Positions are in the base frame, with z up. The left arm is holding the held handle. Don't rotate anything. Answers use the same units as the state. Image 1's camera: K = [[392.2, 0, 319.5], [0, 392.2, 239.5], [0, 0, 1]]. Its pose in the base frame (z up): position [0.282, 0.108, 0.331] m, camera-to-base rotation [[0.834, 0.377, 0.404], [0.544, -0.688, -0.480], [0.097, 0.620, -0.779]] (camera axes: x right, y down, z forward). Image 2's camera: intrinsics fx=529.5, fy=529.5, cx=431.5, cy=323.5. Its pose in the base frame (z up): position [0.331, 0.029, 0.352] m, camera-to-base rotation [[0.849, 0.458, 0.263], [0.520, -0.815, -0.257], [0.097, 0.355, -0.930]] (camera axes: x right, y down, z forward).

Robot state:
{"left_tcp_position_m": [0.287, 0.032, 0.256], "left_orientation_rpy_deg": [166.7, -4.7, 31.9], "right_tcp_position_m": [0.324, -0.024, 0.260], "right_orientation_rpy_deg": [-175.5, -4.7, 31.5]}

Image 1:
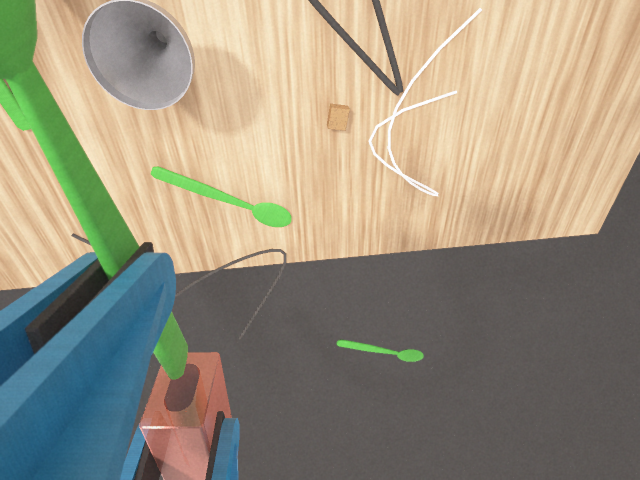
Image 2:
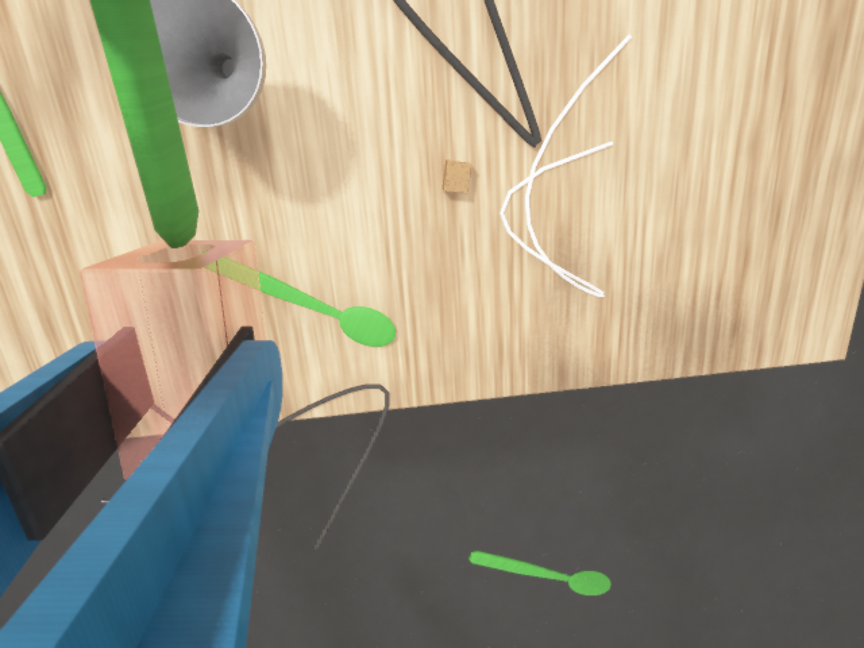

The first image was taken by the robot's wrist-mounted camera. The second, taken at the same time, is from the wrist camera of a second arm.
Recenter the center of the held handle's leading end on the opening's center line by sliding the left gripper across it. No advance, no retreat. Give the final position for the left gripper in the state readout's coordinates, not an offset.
[0.288, 0.033, 0.263]
